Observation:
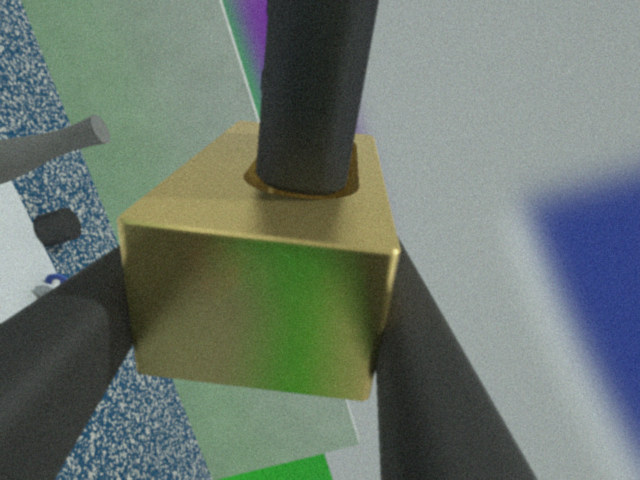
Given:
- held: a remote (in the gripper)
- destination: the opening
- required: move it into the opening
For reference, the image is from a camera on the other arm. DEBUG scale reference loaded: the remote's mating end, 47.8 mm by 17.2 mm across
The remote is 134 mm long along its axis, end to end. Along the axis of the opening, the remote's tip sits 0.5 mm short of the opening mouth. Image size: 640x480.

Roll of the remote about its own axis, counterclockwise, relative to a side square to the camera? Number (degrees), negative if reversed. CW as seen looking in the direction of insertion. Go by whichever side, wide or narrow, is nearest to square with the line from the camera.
-3.0

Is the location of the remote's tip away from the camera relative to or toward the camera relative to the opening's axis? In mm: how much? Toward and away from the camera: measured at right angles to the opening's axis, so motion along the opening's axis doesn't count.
4.1 mm toward

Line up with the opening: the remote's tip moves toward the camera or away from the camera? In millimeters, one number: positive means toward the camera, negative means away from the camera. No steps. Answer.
-4.1

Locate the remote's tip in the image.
(308, 159)

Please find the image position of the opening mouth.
(309, 157)

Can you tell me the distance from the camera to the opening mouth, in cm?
10.0 cm

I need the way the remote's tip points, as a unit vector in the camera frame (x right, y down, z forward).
[-0.14, 0.89, 0.44]

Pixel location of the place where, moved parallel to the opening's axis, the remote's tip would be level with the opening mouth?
(308, 162)

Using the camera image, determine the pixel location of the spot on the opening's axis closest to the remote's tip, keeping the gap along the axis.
(309, 155)
